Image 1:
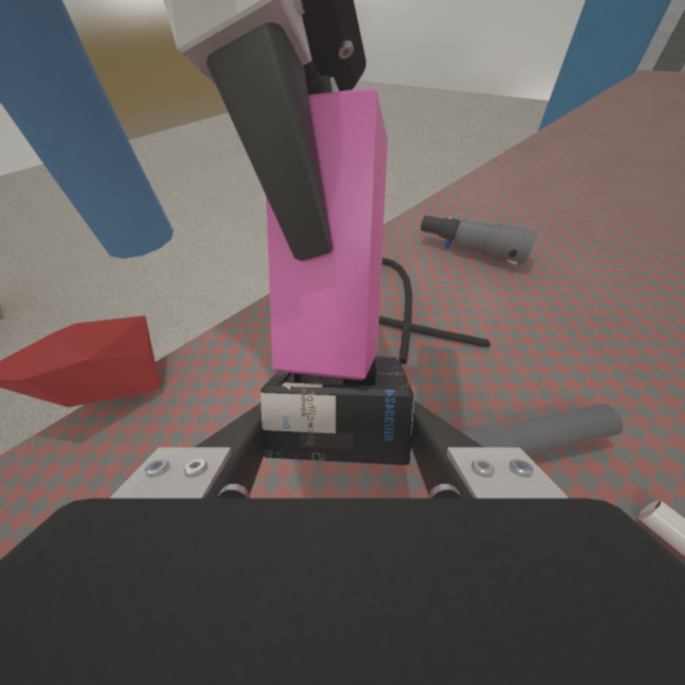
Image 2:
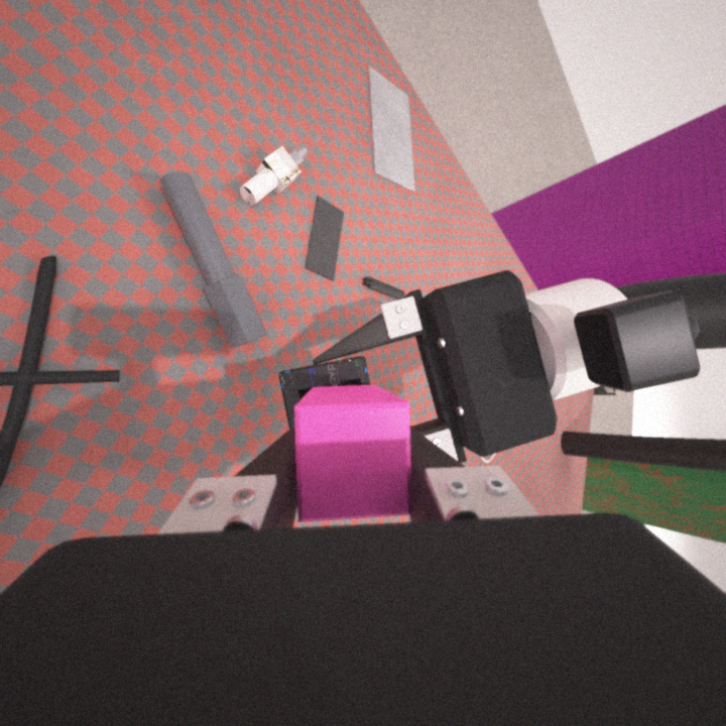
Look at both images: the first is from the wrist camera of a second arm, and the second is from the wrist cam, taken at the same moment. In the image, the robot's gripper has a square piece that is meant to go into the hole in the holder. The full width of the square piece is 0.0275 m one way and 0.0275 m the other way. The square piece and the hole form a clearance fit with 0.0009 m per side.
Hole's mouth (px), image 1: (333, 370)
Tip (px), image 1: (330, 362)
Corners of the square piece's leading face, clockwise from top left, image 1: (278, 371), (306, 349), (373, 355), (361, 380)
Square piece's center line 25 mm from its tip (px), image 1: (330, 285)
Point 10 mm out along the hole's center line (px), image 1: (333, 341)
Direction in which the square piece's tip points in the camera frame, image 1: [-0.02, 0.97, 0.25]
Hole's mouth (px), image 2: (335, 415)
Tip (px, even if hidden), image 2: (345, 416)
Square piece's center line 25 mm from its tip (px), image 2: (347, 426)
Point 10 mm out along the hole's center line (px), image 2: (334, 419)
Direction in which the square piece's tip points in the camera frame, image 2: [-0.07, 0.00, 1.00]
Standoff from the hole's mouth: 3.9 mm
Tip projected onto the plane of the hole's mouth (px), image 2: (345, 414)
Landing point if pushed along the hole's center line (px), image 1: (330, 374)
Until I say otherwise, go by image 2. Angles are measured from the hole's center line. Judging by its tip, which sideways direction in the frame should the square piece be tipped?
Right
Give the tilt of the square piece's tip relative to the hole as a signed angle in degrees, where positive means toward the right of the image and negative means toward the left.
-2°
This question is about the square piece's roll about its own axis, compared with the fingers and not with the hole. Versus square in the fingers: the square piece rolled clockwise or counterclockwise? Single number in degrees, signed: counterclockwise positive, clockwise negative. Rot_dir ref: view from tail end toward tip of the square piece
0
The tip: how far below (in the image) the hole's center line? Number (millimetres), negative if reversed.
-0.1
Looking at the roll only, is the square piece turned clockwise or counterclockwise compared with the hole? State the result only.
Clockwise
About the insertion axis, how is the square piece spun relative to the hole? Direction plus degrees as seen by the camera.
CW 9°
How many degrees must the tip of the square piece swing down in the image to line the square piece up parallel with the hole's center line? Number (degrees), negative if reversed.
-1
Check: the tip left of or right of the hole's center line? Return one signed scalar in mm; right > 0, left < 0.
4.6
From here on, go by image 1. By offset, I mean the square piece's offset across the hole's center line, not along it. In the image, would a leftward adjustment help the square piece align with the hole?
No
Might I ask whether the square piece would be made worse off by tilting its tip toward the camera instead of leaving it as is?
No
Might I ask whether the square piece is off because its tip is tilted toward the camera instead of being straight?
No
